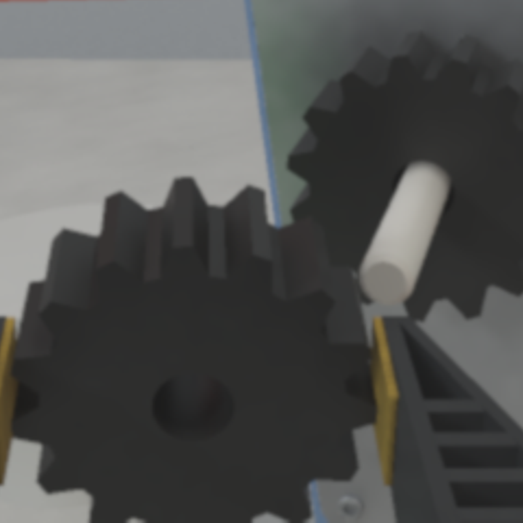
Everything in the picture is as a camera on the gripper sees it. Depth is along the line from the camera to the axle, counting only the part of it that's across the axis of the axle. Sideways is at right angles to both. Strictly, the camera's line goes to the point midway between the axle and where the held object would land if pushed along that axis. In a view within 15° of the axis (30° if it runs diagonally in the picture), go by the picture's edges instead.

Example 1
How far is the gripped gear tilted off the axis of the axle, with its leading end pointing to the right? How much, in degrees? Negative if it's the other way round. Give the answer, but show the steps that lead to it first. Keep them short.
Leading end at [193, 326]
10 mm back along its center line: [193, 379]
If it were straight, that would be at [166, 365]
The difference has a component of 29.7 px to the right
At about 9.02 px/mm, that's 29.7 / 9.02 = 3.3 mm
Its back end leans asin(3.3 / 10) = 19° that way, so its leading end points to the left
=> -19

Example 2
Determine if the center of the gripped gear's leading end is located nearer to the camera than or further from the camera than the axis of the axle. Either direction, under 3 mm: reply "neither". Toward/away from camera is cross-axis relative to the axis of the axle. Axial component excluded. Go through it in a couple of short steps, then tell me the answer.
Leading end at [193, 326], axle at [385, 281]
Gap along the axis ≈ 10.7 mm
Pushed straight on, it lands at [218, 290]
Its miss has a component of 92.3 px further from the camera
Scale that way ≈ 7.3 px/mm
Offset = 92.3 / 7.3 = 12.6 mm
=> further

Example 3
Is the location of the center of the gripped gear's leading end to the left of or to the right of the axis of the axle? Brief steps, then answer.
Leading end at [193, 326], axle at [385, 281]
Gap along the axis ≈ 10.7 mm
Pushed straight on, it lands at [218, 290]
Its miss has a component of 141.4 px to the left
Scale that way ≈ 8.23 px/mm
Offset = 141.4 / 8.23 = 17.2 mm
=> left
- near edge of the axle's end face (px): [394, 265]
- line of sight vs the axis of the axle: 25°
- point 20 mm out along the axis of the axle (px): [354, 356]
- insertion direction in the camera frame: [0.30, -0.21, 0.93]
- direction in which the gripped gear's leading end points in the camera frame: [0.00, -0.36, 0.93]
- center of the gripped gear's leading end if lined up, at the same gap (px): [369, 319]
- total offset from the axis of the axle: 21.3 mm
